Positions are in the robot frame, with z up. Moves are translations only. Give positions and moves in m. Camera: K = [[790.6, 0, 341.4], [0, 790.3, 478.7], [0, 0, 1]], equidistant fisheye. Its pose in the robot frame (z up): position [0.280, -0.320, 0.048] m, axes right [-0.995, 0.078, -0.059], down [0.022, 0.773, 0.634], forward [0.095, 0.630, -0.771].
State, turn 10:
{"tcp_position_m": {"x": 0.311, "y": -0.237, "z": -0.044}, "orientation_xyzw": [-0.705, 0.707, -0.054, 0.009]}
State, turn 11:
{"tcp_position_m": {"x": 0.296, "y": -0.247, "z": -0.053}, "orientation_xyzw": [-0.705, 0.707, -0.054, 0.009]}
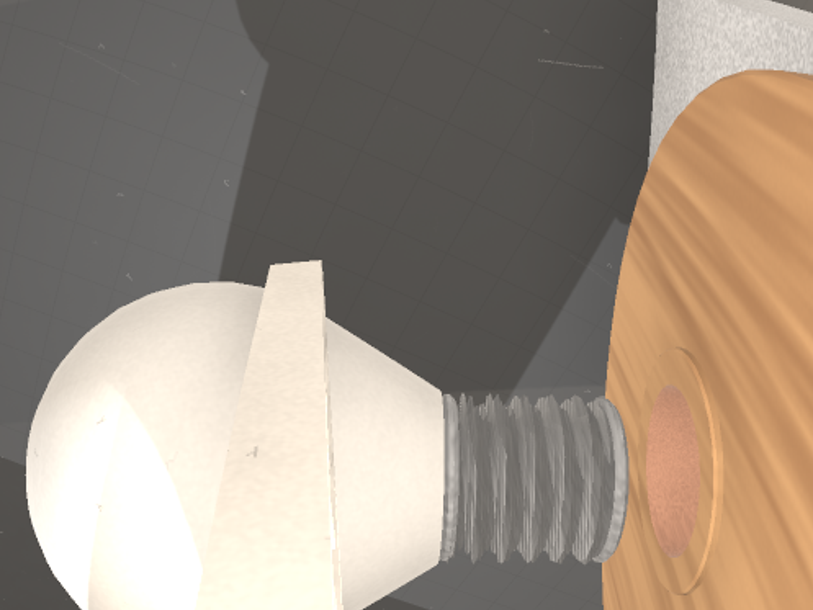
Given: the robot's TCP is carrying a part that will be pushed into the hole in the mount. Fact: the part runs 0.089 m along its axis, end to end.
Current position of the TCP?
{"x": 0.296, "y": -0.247, "z": -0.053}
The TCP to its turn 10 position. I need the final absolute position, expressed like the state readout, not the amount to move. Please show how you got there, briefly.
Now at {"x": 0.296, "y": -0.247, "z": -0.053}
Move by {"x": 0.015, "y": 0.010, "z": 0.009}
x: 0.296 + 0.015 = 0.311
y: -0.247 + 0.010 = -0.237
z: -0.053 + 0.009 = -0.044
=> {"x": 0.311, "y": -0.237, "z": -0.044}
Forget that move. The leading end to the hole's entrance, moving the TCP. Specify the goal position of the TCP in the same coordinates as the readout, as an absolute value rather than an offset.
{"x": 0.286, "y": -0.248, "z": -0.053}
